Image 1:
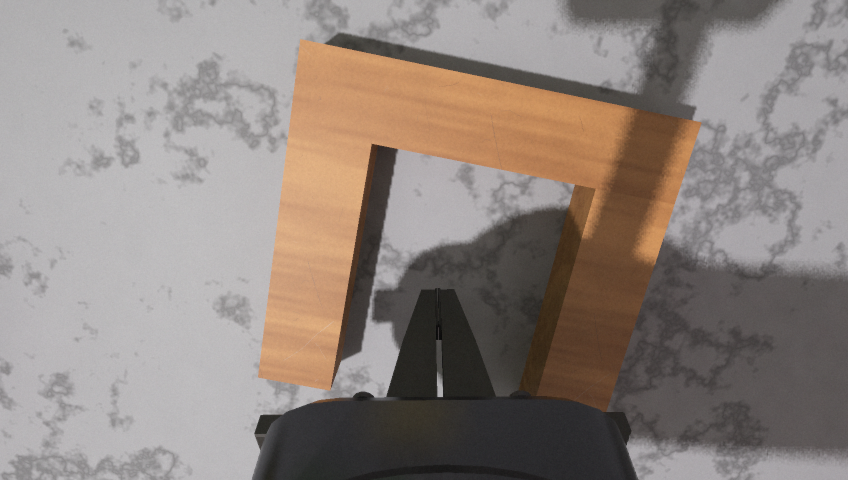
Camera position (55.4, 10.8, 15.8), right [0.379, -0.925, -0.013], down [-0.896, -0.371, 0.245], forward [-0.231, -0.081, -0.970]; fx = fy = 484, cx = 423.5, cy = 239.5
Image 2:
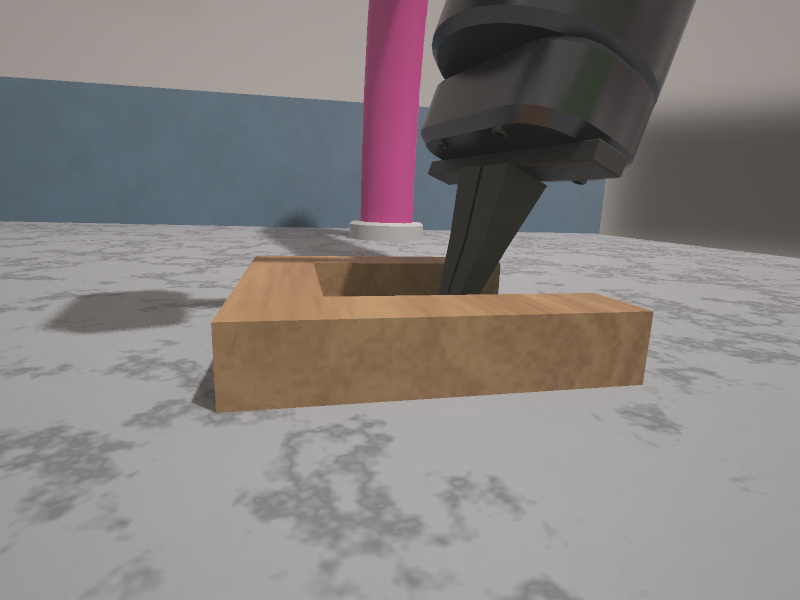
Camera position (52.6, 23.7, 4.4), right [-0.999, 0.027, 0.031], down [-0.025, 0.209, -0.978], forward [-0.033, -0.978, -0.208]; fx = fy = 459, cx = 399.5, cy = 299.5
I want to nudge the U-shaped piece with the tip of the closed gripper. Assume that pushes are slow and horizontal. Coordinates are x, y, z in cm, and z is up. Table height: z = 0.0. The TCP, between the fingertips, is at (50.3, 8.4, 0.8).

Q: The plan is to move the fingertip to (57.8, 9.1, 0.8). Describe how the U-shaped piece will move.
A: It slides along with almost no turn.

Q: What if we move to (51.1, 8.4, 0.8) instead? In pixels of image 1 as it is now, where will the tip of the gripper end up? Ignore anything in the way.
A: (447, 273)

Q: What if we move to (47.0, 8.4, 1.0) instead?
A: (400, 380)
